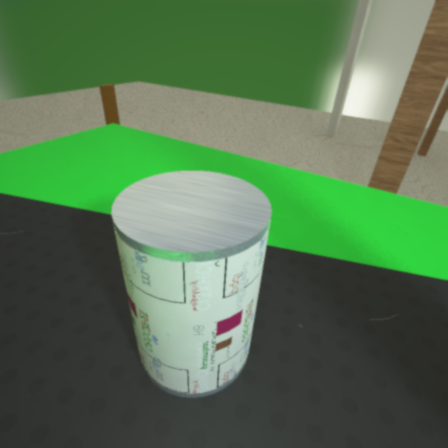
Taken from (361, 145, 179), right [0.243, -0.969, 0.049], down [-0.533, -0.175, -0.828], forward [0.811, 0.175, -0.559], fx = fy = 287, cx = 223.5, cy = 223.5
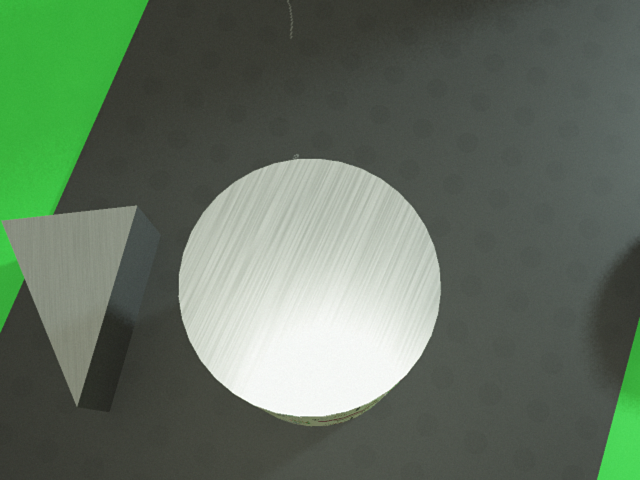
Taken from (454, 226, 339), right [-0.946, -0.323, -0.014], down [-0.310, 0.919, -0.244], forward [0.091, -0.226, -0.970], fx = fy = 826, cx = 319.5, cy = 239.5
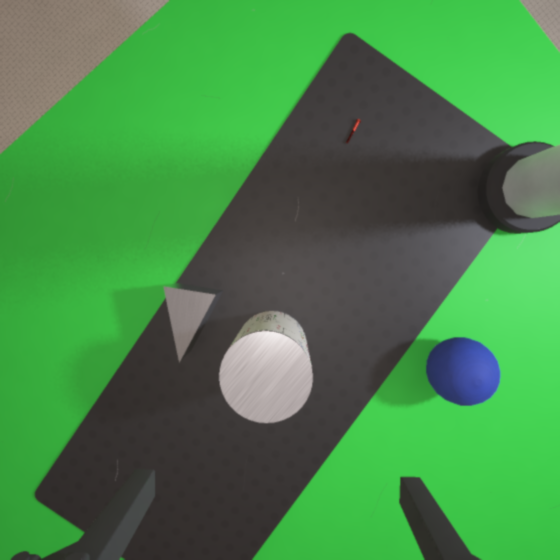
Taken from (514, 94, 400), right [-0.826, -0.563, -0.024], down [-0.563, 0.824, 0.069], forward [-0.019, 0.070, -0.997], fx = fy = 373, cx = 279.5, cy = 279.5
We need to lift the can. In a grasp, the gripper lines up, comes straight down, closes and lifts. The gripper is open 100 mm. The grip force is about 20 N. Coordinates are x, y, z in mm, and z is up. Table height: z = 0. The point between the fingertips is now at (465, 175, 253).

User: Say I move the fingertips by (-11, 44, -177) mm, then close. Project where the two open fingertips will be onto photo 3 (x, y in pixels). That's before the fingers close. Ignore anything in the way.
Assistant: (209, 407) and (321, 410)

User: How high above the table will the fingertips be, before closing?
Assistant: 76 mm

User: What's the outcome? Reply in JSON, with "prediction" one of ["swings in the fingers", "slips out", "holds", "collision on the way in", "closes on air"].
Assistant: {"prediction": "slips out"}
